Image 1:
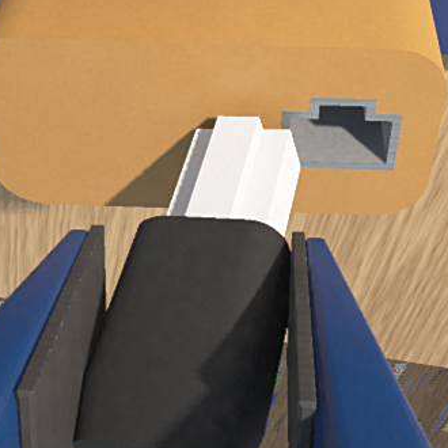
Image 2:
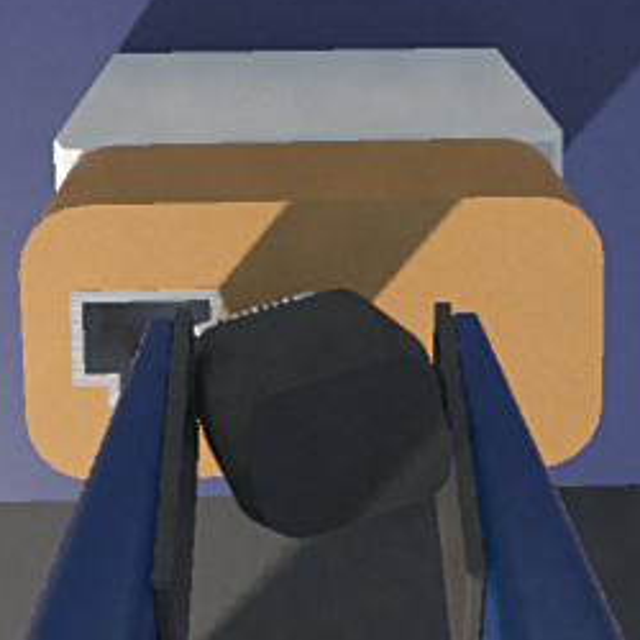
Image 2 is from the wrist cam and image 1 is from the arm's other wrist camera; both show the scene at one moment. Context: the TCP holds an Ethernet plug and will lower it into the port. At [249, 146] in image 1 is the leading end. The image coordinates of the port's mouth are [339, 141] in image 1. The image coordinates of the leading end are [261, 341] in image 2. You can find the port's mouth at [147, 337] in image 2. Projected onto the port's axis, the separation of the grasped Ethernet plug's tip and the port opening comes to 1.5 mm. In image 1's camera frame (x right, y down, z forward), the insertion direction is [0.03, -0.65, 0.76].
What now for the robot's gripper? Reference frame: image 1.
Tilt the Ethernet plug's back end 11 degrees right and 7 degrees closer to the camera, pivoting on its leading end. Roll it 13 degrees clockwise, as seen from its back end. Shift the Ethernet plug 10.9 mm right and 0.6 mm farther from the camera. Then guide it straight in.
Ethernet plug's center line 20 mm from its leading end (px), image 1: [207, 288]
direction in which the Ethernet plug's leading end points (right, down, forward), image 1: [0.22, -0.72, 0.66]
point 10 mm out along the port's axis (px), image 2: [137, 373]
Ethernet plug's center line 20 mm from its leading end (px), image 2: [300, 387]
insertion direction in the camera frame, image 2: [-0.05, -0.16, 0.99]
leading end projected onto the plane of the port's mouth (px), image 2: [262, 335]
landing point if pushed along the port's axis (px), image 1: [249, 137]
